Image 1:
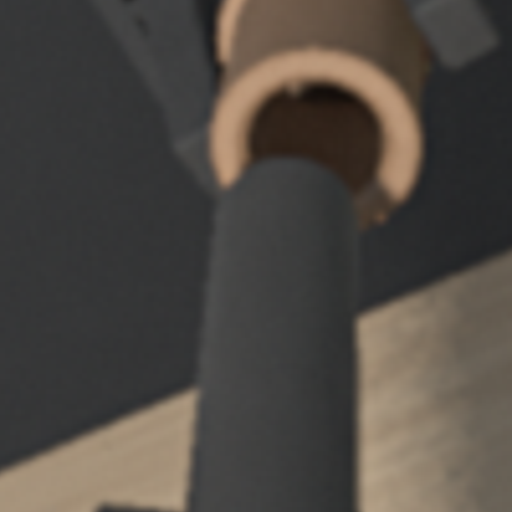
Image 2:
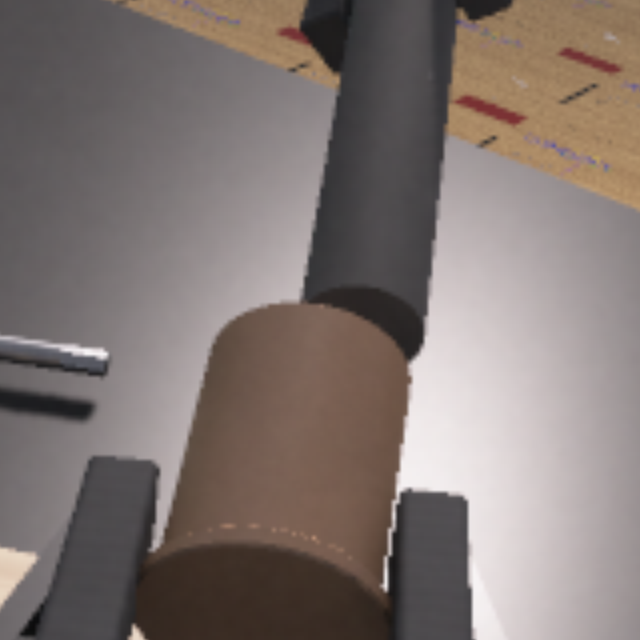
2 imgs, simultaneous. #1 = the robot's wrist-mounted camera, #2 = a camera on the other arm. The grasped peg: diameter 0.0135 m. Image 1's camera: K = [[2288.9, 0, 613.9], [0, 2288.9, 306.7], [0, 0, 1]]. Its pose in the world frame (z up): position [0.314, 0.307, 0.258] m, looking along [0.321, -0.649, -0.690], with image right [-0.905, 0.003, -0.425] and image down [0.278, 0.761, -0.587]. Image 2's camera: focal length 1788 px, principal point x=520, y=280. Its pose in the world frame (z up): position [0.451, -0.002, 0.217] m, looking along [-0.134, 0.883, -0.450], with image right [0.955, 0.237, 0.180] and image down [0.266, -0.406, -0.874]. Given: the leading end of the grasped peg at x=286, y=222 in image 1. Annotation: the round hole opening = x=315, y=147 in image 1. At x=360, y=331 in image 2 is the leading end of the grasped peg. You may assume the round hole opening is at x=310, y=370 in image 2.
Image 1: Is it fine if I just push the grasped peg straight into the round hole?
No. Shift the grasped peg 2.0 mm to the right and 4.4 mm nearer to the camera. Then slide it straight in.
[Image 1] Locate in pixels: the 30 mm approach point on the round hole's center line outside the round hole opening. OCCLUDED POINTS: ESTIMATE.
x=301, y=285
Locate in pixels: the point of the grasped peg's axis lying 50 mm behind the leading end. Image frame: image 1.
x=273, y=504
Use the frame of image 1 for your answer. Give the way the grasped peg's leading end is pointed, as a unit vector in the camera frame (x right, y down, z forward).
[-0.11, -0.47, 0.88]
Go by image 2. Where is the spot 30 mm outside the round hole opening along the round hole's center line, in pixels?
x=349, y=173
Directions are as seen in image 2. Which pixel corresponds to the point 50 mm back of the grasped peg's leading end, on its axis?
x=400, y=47
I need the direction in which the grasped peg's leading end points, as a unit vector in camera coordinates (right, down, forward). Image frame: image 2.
[-0.04, 0.69, -0.72]
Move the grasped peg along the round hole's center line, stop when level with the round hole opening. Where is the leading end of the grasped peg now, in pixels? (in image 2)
x=350, y=391
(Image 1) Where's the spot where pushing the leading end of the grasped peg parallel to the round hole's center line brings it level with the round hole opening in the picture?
x=291, y=185
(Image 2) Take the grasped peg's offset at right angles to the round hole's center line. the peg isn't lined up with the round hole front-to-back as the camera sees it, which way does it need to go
forward, toward the camera
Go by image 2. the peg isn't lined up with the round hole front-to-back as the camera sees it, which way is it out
back, away from the camera
